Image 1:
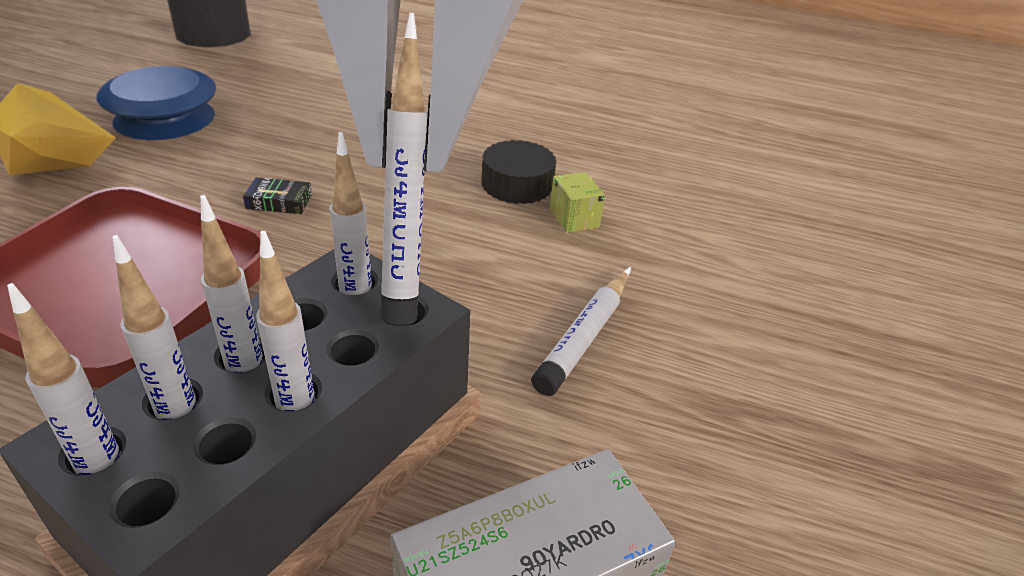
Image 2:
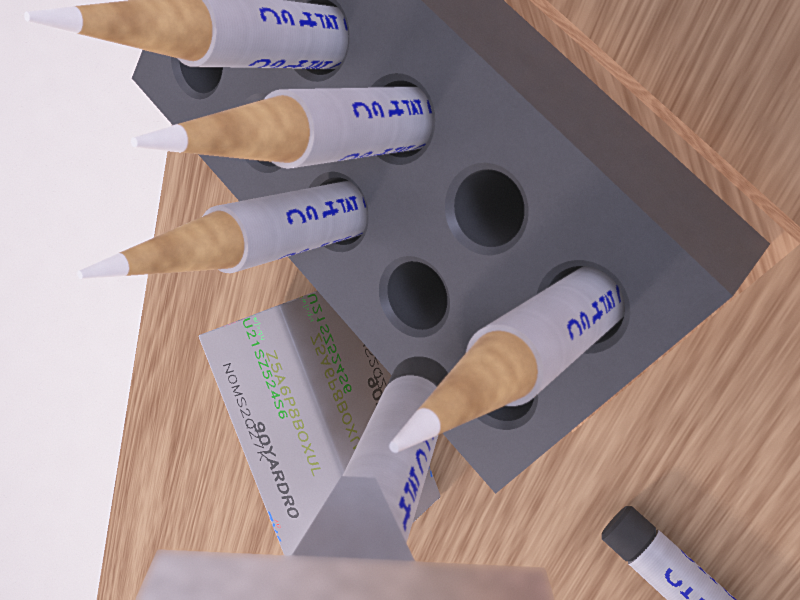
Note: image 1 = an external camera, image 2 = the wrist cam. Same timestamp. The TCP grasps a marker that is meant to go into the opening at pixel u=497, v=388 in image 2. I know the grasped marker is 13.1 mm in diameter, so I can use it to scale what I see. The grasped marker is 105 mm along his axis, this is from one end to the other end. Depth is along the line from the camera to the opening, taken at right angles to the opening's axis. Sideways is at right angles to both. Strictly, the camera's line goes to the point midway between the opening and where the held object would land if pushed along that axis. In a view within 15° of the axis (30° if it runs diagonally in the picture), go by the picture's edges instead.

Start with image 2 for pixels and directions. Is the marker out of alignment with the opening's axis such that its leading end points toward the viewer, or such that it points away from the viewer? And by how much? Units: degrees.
15° away

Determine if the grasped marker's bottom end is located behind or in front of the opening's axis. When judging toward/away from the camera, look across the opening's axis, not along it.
Behind

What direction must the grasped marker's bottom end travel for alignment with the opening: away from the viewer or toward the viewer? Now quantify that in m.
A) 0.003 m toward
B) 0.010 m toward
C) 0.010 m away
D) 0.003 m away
B

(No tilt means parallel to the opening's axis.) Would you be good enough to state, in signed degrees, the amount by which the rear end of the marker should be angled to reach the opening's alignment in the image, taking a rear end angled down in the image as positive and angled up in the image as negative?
-16°

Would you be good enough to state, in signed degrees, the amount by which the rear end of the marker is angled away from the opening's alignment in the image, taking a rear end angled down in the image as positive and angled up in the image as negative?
+16°
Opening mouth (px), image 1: (404, 309)
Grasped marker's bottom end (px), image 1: (398, 320)
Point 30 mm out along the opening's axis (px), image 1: (402, 246)
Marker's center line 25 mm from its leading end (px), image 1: (401, 254)
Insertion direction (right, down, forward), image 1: [-0.07, 0.77, 0.64]
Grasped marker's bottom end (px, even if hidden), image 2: (422, 382)
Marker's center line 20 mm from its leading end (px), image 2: (404, 428)
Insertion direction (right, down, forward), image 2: [0.55, -0.25, 0.80]
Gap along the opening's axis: 0.007 m
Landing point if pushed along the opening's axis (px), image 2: (439, 371)
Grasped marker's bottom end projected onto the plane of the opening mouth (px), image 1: (399, 334)

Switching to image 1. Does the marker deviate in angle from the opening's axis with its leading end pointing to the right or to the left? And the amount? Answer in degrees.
5° left

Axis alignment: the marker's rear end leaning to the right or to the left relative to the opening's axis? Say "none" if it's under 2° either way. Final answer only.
Right
